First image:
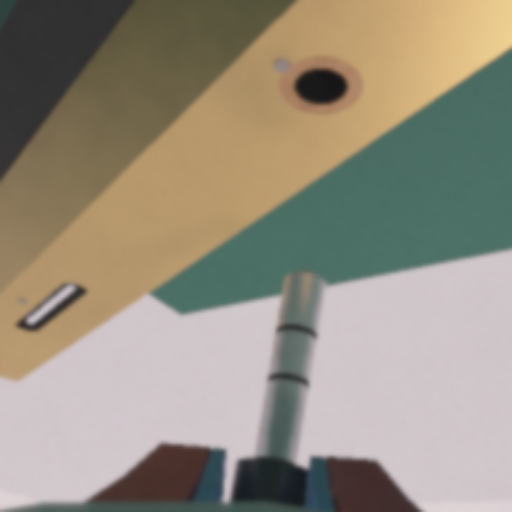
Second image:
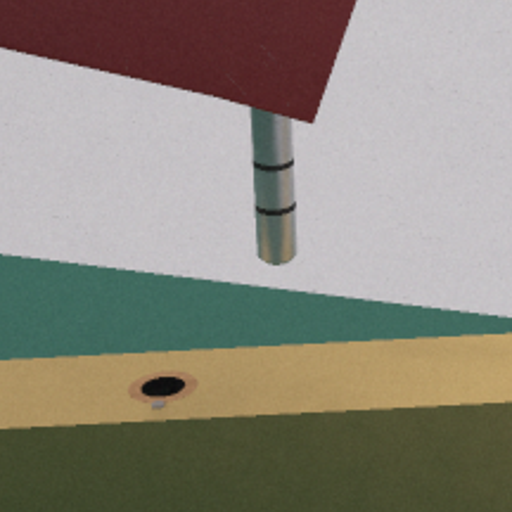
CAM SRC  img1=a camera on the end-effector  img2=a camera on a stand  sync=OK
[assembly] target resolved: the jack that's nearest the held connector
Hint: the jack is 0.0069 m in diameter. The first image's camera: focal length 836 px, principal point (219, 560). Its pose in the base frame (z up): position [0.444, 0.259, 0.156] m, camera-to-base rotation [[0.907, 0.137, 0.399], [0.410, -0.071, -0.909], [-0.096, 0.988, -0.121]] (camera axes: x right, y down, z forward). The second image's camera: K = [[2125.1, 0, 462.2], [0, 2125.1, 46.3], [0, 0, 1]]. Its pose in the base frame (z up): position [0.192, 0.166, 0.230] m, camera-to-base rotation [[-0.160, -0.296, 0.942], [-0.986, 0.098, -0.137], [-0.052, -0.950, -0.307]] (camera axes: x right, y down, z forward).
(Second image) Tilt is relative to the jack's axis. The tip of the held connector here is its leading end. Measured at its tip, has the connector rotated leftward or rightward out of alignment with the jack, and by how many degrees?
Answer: Leftward, 2°
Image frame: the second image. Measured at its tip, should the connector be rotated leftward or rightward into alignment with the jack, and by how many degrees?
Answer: Rightward, 2°
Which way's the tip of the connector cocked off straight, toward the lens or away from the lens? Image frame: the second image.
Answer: Away
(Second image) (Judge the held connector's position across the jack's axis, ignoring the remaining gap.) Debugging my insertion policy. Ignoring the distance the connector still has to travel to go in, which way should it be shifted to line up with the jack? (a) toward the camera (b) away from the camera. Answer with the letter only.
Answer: a
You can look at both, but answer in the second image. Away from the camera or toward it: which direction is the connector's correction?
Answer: Toward the camera.
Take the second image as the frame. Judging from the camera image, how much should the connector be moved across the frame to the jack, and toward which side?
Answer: 19.4 mm toward the left
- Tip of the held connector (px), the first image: (306, 276)
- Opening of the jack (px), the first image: (321, 86)
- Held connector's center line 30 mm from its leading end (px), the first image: (273, 468)
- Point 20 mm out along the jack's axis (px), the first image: (307, 235)
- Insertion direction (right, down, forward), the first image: [0.10, -0.99, 0.12]
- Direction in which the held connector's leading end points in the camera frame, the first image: [0.17, -0.98, 0.12]
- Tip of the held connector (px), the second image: (277, 258)
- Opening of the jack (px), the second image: (163, 387)
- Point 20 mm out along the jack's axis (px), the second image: (150, 267)
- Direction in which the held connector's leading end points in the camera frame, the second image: [0.01, 0.93, 0.37]
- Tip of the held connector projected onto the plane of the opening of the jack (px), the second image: (284, 342)
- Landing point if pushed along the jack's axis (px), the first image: (314, 186)
